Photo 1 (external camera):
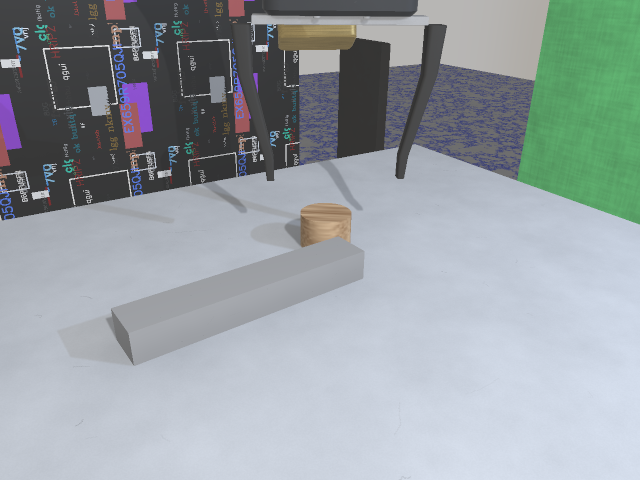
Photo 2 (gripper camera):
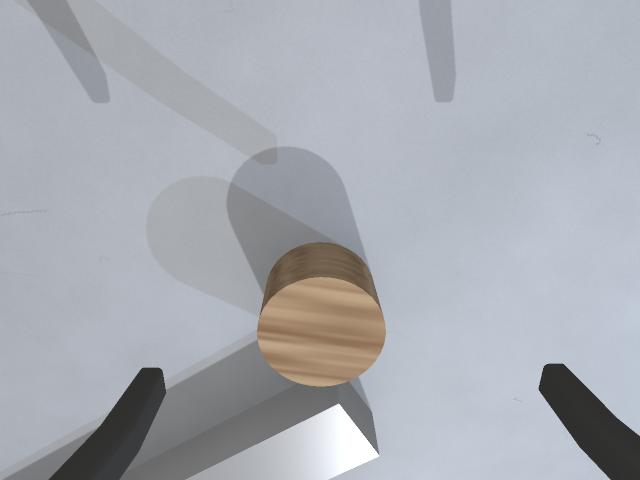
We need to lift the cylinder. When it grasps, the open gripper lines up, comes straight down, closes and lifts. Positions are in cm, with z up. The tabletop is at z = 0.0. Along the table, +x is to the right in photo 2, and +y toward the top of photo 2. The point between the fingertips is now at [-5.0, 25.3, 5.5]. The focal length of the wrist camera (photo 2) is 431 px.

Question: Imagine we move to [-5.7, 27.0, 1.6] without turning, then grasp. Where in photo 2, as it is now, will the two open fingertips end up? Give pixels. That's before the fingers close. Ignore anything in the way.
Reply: [176, 256] and [471, 254]

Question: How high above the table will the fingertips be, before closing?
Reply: 1.6 cm

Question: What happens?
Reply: A finger catches its edge, and pushes it aside.

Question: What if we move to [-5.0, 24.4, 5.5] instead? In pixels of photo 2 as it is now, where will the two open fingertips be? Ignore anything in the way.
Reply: [169, 408] and [534, 404]
